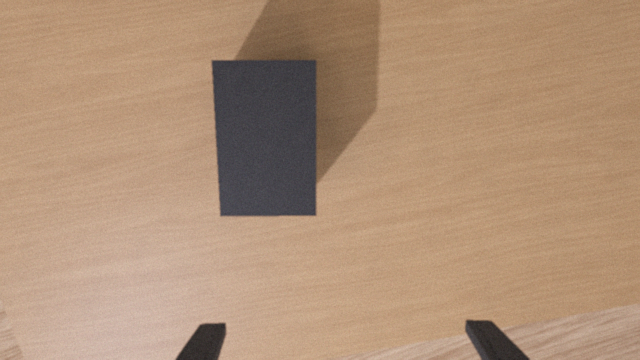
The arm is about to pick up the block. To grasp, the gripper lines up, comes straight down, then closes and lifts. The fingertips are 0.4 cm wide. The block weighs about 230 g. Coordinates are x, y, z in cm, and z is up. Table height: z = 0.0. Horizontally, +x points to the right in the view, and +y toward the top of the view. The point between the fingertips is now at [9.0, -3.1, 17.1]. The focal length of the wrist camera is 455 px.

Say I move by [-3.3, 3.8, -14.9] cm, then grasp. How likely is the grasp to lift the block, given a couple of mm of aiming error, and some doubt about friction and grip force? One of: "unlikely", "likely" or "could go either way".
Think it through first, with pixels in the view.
Open fingertips: [212, 131] and [333, 131]
Their height above the table: 2.2 cm
Way in: clear.
The fingers overlap it by 4.0 cm from their tips.
Width at the pads: 5.0 cm
Once gripped, the pads press on it head-on.
Weight: about 230 g
Center of mass: [271, 132], 0.1 cm horizontally from the middle of where it's gripped
The pads can hold that.
Answer: likely

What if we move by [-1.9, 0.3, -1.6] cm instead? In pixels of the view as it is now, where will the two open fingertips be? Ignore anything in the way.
[177, 293] and [393, 291]

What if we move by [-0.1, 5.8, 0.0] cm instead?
[211, 134] and [476, 133]

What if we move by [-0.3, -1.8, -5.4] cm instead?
[245, 295] and [414, 293]

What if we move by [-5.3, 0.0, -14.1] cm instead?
[181, 197] and [301, 196]

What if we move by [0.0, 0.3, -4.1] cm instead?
[245, 263] and [431, 261]
